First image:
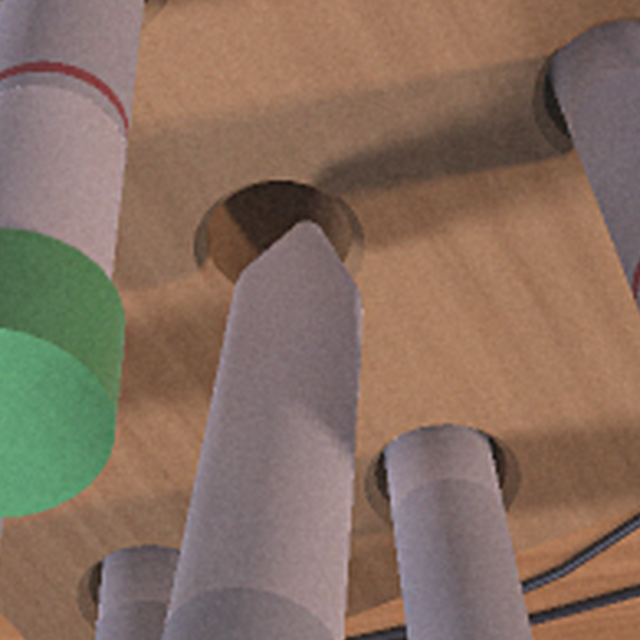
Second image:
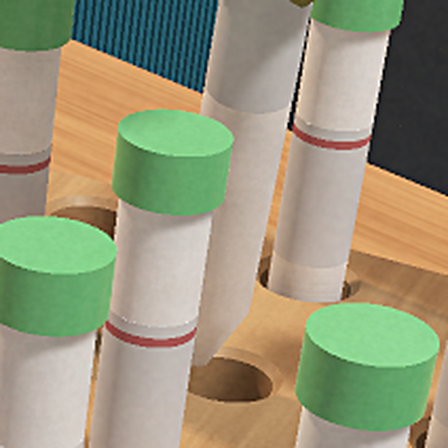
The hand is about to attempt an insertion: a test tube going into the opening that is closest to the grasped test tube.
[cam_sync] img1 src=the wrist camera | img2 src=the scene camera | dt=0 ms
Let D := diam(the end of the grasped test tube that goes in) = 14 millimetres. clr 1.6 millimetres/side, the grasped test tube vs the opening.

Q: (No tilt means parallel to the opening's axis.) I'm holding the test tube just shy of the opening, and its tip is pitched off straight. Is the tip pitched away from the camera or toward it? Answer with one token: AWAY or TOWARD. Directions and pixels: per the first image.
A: AWAY

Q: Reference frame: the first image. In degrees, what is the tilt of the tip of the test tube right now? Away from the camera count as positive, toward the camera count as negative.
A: +5.4°

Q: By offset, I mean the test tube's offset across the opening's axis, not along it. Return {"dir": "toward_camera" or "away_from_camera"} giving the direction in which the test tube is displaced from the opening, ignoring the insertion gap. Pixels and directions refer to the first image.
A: {"dir": "toward_camera"}

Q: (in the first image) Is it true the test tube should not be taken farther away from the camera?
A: No

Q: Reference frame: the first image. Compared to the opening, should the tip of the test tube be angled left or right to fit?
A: Left.

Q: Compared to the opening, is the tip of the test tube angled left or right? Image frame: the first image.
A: Right.

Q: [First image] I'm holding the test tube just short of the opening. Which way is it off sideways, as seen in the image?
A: Right.

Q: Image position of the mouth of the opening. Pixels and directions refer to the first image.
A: (279, 247)

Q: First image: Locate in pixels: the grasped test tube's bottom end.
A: (307, 234)

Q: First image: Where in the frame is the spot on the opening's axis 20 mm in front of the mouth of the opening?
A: (286, 381)

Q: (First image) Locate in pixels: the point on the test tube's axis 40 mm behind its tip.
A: (270, 513)

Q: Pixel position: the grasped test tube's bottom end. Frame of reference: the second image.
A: (198, 360)

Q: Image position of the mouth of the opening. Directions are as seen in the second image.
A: (224, 373)

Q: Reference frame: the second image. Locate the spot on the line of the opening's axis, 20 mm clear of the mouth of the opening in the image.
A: (240, 269)

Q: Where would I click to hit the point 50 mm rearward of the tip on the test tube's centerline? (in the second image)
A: (245, 109)

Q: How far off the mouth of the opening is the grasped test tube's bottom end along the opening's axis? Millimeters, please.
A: 2.0 mm

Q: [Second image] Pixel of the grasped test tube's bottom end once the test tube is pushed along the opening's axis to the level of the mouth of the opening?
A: (196, 370)

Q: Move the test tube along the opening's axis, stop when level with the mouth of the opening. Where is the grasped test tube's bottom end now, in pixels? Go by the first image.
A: (306, 222)

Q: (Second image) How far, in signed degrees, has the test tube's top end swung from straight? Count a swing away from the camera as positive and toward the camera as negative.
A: -9.1°

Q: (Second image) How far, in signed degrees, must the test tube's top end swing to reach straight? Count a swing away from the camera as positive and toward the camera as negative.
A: +9.1°
